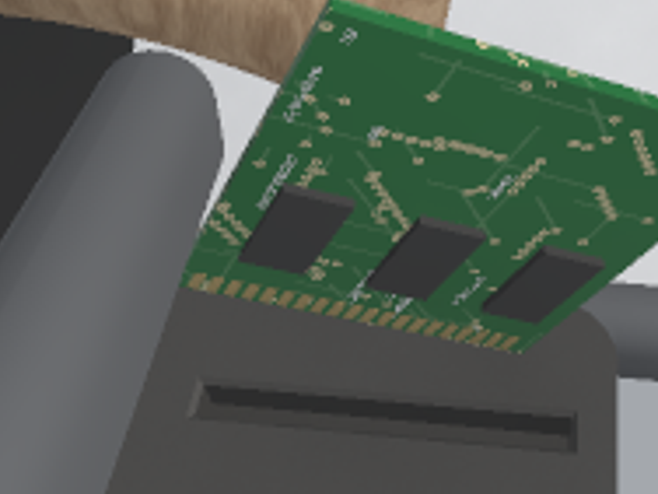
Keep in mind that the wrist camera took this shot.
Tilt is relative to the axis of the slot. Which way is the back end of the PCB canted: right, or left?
It's canted right.

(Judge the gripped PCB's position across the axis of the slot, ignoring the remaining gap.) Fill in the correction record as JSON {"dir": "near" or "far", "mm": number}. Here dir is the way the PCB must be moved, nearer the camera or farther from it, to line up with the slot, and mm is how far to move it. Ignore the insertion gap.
{"dir": "near", "mm": 7.2}

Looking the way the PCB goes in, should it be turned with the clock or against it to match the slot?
With it

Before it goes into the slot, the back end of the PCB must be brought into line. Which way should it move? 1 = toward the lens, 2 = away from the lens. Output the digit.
2

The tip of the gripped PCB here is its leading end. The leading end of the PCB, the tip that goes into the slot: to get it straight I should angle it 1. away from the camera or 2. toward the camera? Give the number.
2

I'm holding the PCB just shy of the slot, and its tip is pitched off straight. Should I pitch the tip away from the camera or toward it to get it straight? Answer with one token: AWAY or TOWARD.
TOWARD
